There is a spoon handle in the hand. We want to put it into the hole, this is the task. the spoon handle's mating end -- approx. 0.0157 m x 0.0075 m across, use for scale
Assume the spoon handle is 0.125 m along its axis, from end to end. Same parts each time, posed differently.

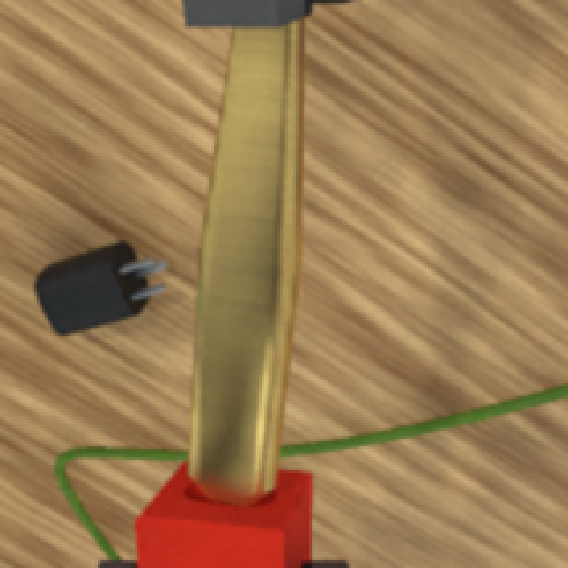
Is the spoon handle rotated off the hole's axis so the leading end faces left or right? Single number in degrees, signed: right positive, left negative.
-5

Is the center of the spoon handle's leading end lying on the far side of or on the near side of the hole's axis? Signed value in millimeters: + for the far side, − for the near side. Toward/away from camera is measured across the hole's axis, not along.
-5

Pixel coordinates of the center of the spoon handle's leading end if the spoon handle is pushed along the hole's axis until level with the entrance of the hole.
(230,505)

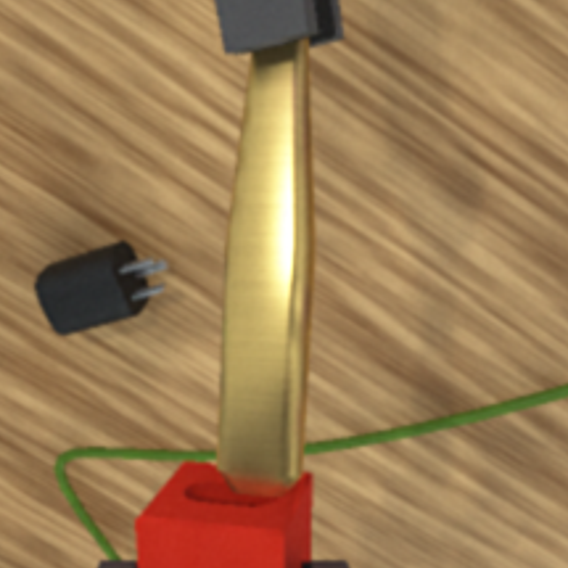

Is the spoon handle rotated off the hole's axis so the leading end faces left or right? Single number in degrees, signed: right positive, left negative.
-3

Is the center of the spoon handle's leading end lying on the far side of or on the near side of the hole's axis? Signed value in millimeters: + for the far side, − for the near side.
-1

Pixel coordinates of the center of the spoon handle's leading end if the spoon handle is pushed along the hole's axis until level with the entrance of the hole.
(258,496)

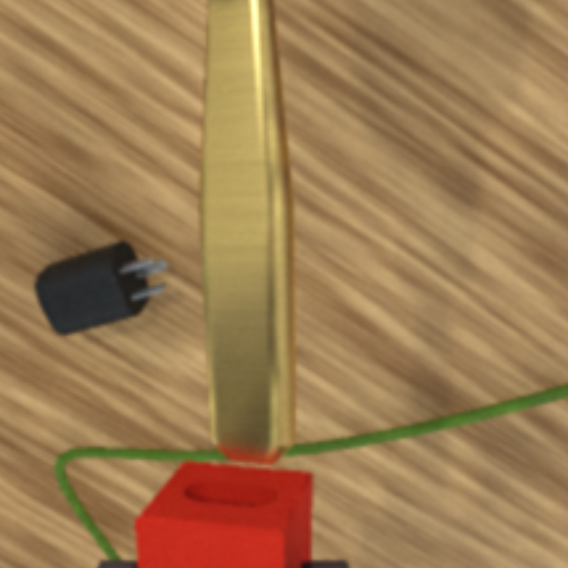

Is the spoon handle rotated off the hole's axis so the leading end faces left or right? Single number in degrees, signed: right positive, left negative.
1

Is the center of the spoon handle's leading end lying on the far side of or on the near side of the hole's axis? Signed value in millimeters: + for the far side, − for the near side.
-1

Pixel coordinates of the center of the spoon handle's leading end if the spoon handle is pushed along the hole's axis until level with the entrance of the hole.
(253,496)
